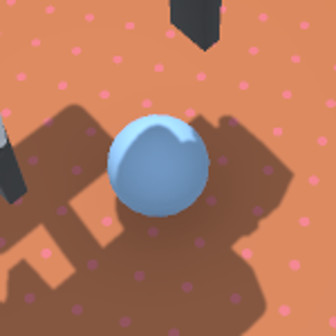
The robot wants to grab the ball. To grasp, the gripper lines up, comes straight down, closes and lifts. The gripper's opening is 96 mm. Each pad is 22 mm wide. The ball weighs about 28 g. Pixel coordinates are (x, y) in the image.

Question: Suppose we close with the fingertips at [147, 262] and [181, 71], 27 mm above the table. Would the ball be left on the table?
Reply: No.
